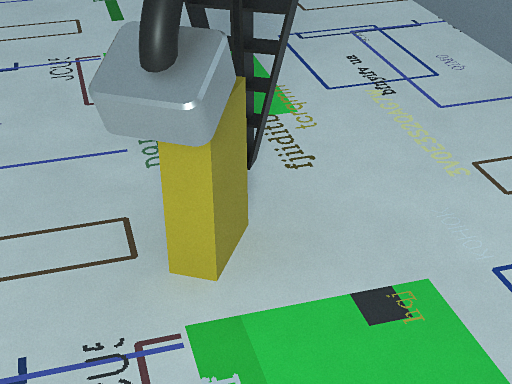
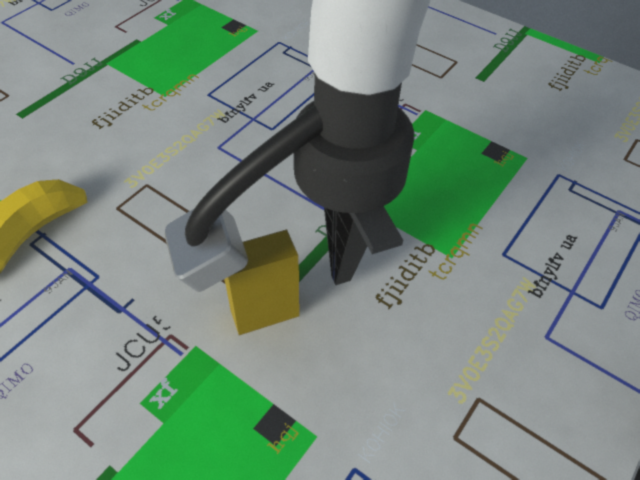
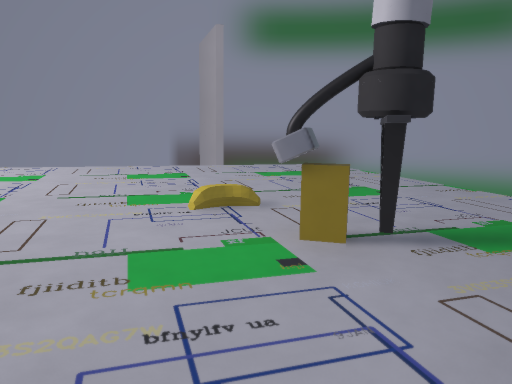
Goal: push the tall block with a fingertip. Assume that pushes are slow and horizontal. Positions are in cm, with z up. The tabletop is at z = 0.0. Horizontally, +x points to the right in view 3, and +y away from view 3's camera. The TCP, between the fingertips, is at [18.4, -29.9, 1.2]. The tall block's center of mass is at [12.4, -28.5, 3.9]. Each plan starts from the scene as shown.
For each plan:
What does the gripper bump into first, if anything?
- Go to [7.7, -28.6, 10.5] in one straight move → The tall block
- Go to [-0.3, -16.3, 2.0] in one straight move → The tall block
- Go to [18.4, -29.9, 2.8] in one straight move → Nothing
